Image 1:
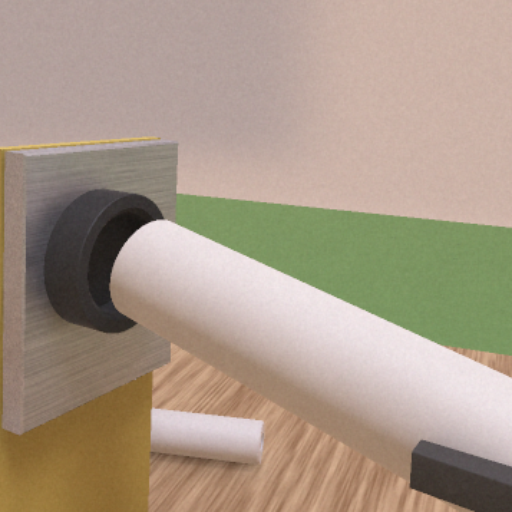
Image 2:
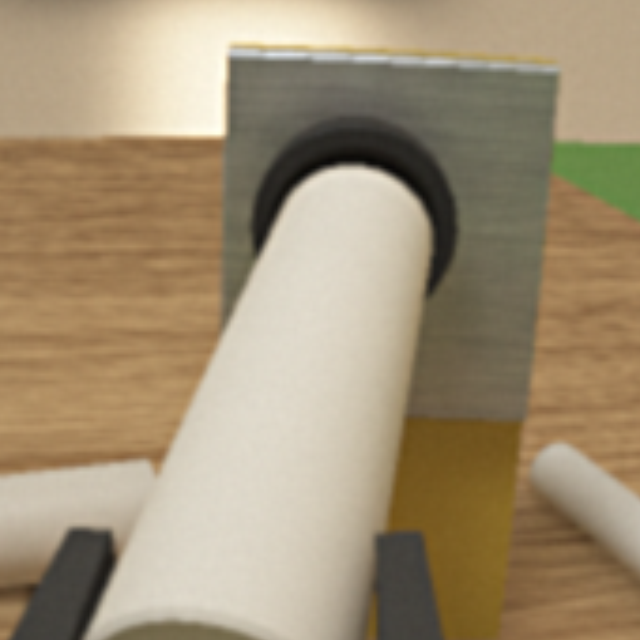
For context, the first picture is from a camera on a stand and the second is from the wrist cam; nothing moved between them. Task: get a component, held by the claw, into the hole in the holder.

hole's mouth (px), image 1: (127, 263)
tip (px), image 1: (149, 268)
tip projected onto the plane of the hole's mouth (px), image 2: (354, 228)
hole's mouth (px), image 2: (354, 228)
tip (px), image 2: (354, 239)
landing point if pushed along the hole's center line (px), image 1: (127, 263)
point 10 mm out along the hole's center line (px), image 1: (150, 268)
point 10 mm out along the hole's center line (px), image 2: (354, 239)
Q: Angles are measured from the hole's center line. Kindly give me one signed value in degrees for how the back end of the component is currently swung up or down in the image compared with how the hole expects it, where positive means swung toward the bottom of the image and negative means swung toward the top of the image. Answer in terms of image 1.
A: +11.7°
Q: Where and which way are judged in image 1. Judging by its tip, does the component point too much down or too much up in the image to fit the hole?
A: up
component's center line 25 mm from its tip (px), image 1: (203, 296)
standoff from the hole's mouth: 0.97 cm
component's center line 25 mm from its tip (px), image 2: (338, 290)
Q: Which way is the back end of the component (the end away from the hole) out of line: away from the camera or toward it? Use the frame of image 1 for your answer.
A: Toward it
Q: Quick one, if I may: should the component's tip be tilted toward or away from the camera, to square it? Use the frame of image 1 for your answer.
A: Toward
